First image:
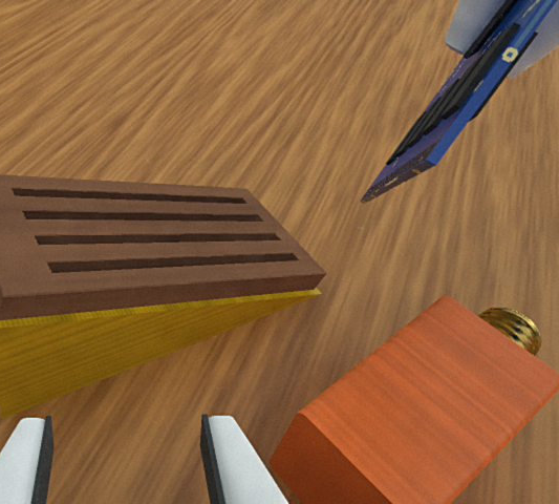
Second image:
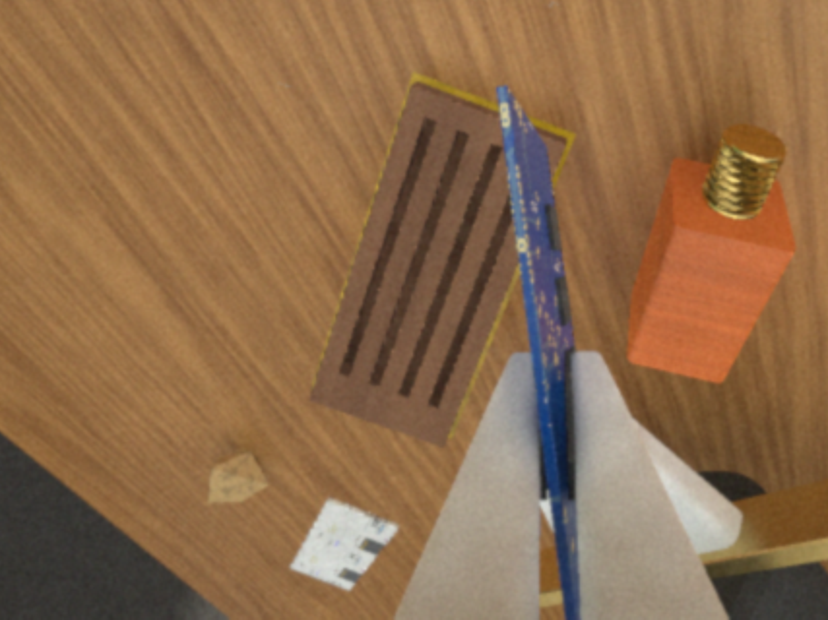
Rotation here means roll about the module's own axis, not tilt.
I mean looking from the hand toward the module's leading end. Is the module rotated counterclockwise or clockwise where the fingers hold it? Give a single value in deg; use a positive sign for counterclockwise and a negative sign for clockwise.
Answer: 7
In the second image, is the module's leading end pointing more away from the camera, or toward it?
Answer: Away
